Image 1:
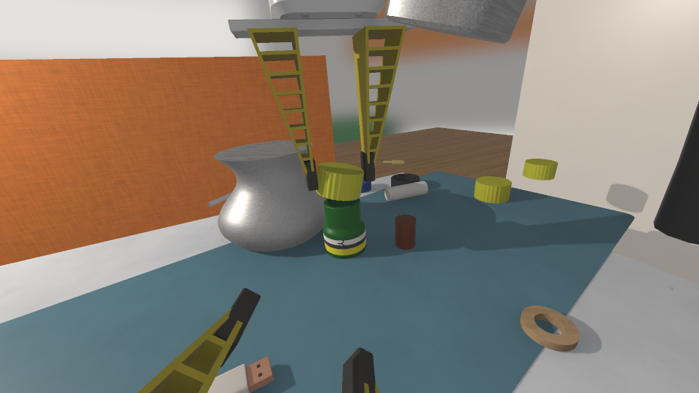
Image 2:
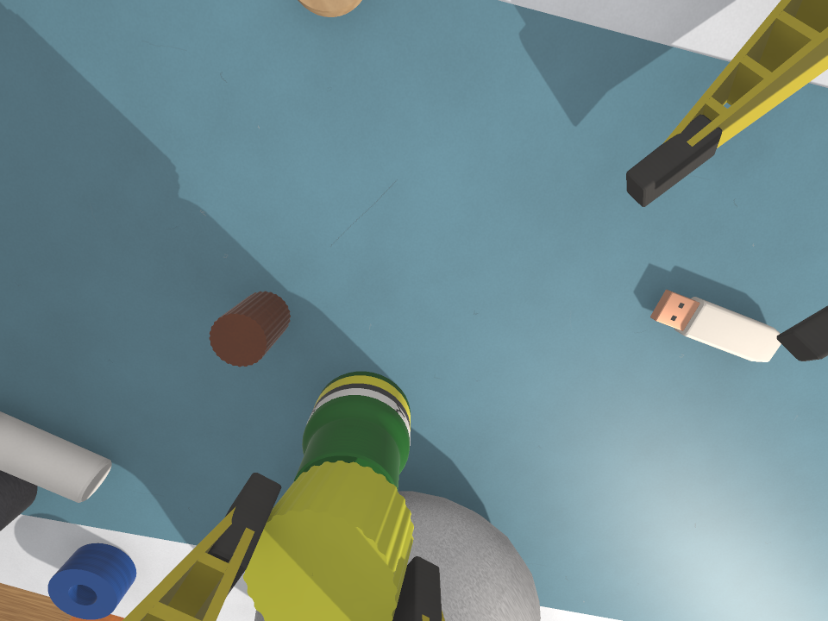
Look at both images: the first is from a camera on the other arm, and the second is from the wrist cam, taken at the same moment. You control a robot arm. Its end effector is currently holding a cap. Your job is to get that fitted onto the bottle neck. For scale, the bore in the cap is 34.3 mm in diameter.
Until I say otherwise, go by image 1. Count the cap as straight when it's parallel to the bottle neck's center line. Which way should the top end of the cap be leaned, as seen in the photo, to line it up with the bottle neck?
Left
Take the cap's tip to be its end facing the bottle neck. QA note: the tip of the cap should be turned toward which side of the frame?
Right
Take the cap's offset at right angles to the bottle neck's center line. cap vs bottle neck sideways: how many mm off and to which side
2.4 mm, left
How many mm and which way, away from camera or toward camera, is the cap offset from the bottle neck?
0.8 mm toward the camera.
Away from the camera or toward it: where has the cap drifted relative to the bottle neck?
Toward it
